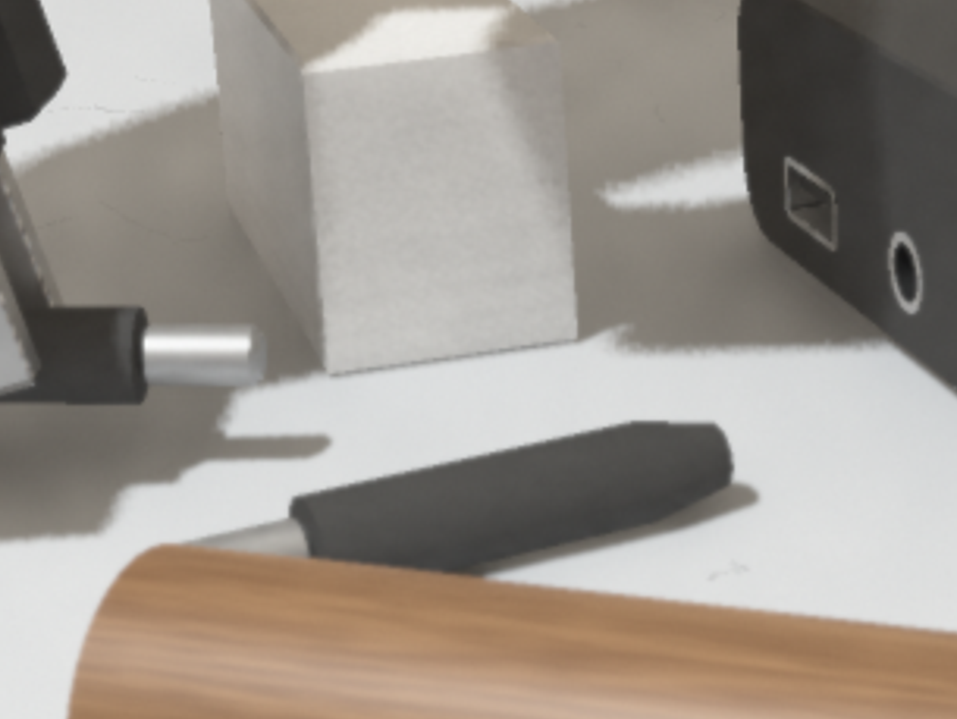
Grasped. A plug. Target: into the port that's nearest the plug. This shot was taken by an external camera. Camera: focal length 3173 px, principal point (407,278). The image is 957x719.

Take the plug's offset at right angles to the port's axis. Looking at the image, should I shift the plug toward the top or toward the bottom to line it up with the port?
Shift it toward the bottom of the image.
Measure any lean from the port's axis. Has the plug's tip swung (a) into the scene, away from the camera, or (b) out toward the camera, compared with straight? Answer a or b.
b
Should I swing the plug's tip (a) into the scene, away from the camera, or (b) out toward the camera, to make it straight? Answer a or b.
a
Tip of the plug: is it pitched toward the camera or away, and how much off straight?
Toward, 18.8°
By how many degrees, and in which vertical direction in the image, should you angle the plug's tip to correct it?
8.7° up
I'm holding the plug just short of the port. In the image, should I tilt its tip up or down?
Up
